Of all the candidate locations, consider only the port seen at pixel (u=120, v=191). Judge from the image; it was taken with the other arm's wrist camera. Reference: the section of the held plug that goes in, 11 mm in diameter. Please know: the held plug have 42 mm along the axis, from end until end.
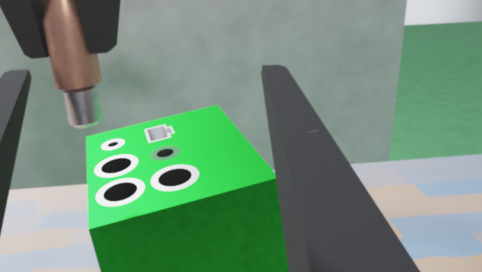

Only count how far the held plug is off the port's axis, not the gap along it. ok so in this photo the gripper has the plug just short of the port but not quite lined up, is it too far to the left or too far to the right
too far to the left
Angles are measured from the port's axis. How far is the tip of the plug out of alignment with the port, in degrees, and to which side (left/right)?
4 degrees, left
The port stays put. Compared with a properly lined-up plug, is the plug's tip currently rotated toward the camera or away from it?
The tip is rotated 3° toward the camera.
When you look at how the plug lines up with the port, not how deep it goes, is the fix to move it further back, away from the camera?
No
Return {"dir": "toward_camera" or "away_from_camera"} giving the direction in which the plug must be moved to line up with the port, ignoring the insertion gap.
{"dir": "toward_camera"}
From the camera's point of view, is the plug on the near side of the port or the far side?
The far side.
